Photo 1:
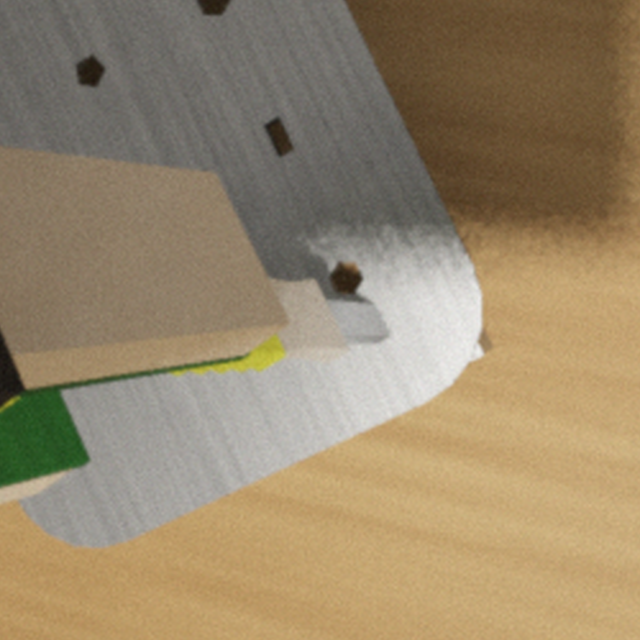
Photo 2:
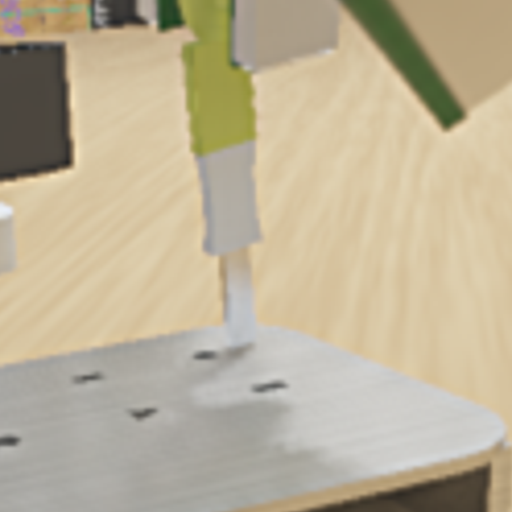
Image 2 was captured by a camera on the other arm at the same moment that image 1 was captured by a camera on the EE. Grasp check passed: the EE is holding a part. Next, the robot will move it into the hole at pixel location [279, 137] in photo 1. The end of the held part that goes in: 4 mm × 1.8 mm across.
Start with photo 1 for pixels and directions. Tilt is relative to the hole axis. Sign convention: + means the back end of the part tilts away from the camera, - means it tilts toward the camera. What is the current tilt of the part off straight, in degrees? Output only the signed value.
+10
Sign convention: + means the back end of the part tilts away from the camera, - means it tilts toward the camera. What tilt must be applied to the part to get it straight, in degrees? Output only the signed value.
-10
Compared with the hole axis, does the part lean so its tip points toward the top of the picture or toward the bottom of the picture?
down
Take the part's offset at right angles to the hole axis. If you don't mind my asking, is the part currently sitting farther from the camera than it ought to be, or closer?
closer
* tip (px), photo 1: [377, 324]
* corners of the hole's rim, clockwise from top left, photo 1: [263, 124], [279, 116], [294, 149], [279, 157]
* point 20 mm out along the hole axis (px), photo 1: [213, 106]
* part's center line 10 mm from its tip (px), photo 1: [341, 322]
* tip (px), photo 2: [241, 342]
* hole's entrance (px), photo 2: [87, 378]
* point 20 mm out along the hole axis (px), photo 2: [77, 232]
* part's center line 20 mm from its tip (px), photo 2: [230, 209]
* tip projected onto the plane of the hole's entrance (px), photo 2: [241, 345]
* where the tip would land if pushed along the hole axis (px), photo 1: [378, 324]
